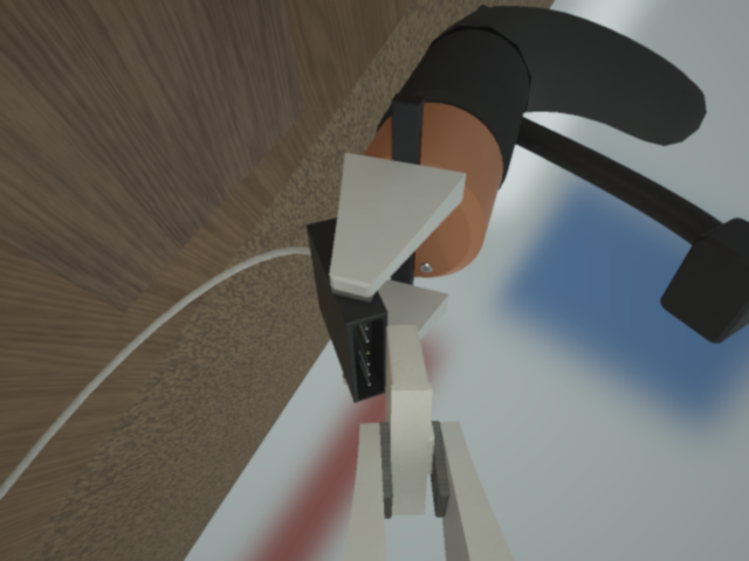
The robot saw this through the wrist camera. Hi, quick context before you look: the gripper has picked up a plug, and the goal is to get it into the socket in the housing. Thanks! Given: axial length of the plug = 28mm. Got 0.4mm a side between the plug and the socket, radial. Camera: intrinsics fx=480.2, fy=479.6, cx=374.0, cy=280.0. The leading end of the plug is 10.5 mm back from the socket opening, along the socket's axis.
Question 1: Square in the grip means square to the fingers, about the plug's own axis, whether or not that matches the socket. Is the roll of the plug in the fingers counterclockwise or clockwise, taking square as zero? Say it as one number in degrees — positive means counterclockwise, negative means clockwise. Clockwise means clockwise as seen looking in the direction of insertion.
0
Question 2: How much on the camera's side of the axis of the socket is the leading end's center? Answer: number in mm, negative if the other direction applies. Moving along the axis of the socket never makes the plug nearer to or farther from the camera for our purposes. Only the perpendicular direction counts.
0.6
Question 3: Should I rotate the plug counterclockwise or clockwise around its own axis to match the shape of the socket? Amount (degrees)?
5° counterclockwise
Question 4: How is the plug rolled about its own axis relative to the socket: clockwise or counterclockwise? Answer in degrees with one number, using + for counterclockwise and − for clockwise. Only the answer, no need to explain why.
-5
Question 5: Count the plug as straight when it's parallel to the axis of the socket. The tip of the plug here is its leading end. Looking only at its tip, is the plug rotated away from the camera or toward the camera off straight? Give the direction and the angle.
Away from the camera, 24°
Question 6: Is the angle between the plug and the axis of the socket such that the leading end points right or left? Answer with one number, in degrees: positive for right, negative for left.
12
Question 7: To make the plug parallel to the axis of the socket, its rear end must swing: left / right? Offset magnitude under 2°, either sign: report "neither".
Right
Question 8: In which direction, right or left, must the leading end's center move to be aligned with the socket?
Left
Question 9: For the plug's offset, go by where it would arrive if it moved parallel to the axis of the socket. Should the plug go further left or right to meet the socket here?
left
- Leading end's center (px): (400, 381)
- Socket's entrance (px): (369, 362)
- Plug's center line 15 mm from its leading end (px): (404, 417)
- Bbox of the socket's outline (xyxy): [351, 317, 384, 400]
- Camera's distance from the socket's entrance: 14.9 cm
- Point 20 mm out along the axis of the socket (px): (393, 419)
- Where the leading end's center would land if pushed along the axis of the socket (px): (387, 353)
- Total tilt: 26°
